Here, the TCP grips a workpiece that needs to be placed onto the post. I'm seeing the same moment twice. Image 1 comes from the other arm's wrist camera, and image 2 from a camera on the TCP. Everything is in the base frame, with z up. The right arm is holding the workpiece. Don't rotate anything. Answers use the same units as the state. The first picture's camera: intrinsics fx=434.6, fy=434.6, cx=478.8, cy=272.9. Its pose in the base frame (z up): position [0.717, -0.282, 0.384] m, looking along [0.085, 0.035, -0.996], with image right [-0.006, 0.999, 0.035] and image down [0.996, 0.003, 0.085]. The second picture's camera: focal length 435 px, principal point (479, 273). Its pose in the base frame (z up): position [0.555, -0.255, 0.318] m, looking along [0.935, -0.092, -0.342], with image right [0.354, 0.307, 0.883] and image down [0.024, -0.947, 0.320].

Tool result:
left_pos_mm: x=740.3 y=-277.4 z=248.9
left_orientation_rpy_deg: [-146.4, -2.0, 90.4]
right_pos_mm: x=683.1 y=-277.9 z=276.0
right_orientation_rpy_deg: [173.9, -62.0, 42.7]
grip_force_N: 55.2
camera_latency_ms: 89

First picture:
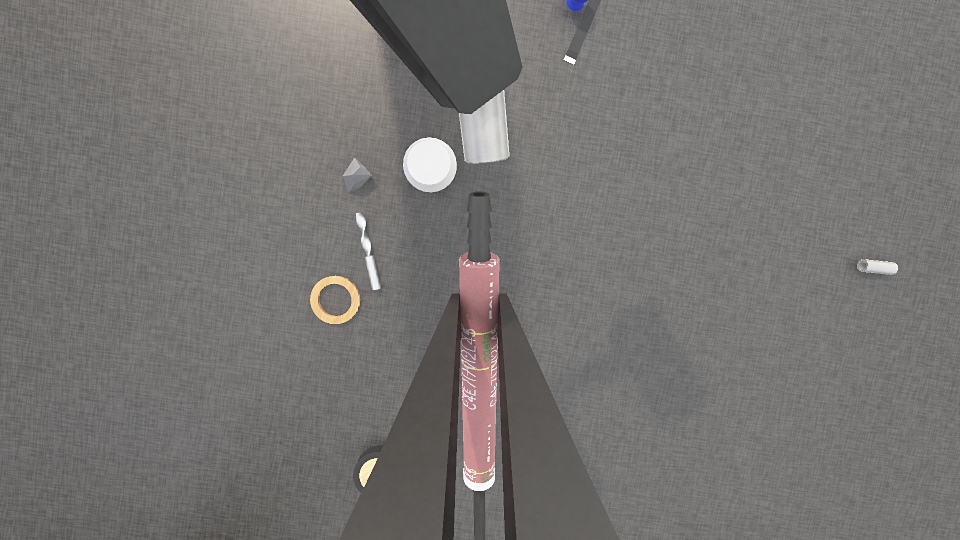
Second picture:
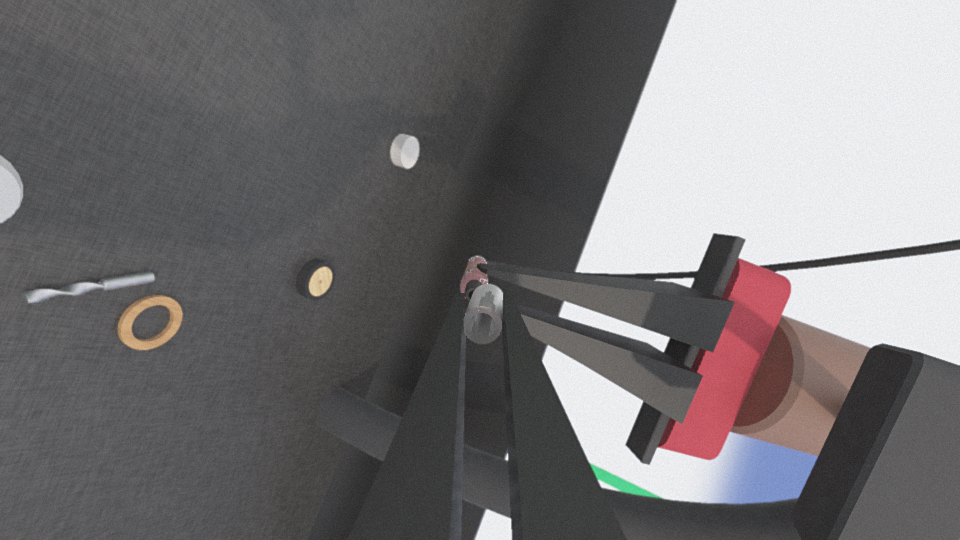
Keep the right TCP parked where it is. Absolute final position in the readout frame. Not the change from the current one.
x=683.1 y=-277.9 z=276.0
